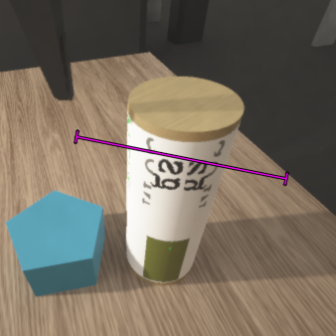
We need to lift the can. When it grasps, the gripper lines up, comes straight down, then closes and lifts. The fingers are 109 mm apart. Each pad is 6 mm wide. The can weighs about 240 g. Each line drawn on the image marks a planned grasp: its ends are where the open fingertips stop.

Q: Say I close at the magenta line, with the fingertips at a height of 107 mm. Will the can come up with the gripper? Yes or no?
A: Yes
